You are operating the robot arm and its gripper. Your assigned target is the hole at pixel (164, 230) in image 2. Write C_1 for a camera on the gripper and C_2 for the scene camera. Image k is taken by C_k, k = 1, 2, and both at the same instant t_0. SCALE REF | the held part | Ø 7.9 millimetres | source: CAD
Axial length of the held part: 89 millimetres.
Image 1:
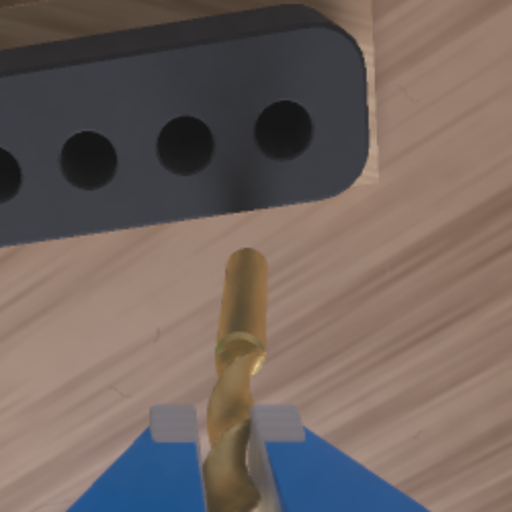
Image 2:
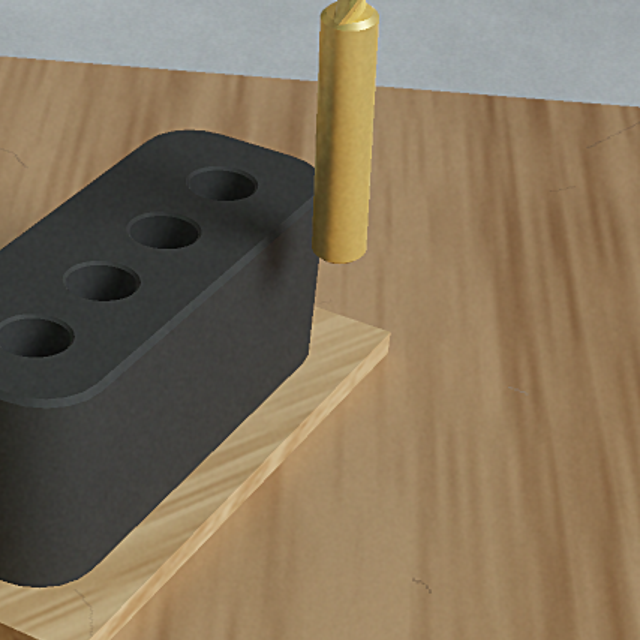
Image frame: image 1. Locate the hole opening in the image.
[185, 145]
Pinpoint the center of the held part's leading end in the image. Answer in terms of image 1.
[247, 266]
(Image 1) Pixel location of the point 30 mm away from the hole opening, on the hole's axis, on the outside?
[192, 191]
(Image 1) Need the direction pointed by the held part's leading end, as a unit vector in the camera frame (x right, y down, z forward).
[0.12, -0.46, 0.88]
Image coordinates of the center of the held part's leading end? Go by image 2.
[338, 251]
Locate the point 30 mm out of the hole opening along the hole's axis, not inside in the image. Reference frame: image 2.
[176, 44]
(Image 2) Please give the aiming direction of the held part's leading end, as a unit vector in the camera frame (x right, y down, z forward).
[0.06, 0.78, 0.62]
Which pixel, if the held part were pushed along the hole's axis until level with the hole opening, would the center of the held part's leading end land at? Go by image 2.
[338, 254]
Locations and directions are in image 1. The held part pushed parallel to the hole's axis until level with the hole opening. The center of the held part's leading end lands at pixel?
[246, 265]
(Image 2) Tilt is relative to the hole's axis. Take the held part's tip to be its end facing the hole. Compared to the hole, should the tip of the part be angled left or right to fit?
Left.
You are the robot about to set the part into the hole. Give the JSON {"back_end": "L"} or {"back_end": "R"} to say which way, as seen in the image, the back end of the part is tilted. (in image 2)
{"back_end": "L"}
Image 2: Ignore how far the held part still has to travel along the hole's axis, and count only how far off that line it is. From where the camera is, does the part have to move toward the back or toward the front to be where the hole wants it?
back
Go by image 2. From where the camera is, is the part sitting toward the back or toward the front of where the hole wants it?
front
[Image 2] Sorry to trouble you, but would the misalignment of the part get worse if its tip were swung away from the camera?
Yes
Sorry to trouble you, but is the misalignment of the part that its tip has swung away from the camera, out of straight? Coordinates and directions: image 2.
Yes
